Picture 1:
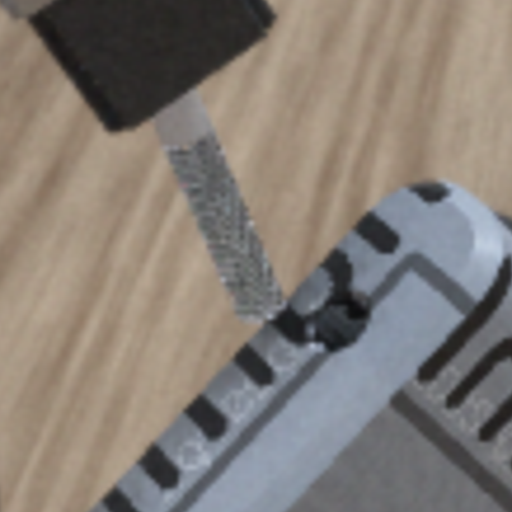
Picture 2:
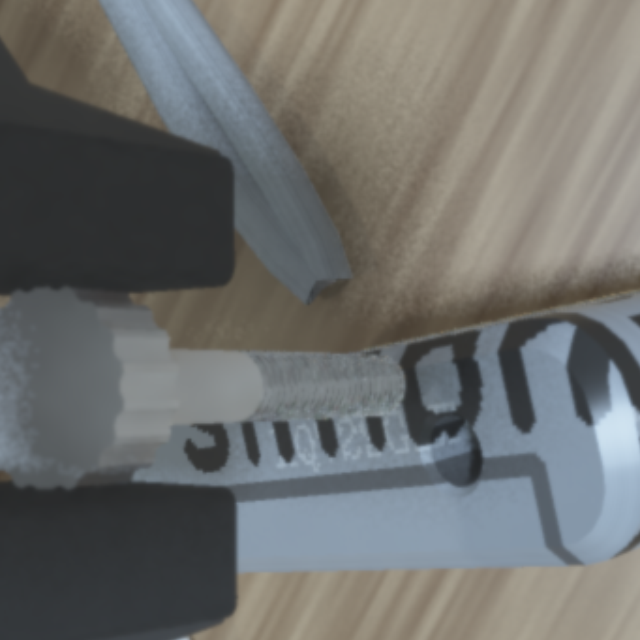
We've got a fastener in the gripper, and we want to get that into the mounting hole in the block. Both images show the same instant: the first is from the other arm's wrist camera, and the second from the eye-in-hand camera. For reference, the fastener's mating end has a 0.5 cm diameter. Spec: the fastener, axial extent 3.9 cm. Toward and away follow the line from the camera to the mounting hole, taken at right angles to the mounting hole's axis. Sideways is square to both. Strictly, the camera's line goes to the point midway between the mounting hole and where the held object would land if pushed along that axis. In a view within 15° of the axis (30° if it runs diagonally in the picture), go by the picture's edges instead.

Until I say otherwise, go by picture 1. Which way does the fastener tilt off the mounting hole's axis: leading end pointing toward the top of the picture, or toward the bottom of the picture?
down

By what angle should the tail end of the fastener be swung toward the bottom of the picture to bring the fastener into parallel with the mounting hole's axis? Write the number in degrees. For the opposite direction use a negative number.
+20

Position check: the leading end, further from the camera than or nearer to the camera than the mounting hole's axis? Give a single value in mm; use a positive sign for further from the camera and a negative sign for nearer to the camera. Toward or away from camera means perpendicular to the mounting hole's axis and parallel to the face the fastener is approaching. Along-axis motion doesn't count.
+6.4

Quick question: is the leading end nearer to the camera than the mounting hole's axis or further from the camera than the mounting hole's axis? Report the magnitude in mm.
6.4 mm further
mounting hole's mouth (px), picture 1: (338, 321)
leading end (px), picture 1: (261, 308)
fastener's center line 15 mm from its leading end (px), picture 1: (206, 180)
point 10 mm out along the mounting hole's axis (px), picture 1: (279, 266)
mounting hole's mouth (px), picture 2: (450, 453)
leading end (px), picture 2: (379, 385)
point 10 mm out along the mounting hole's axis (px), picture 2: (355, 481)
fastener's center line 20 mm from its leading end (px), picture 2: (235, 386)
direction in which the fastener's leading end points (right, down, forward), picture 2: [0.53, 0.00, 0.85]
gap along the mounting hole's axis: 2.3 mm
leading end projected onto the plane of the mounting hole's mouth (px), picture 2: (400, 380)
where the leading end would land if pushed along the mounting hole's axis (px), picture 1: (274, 320)
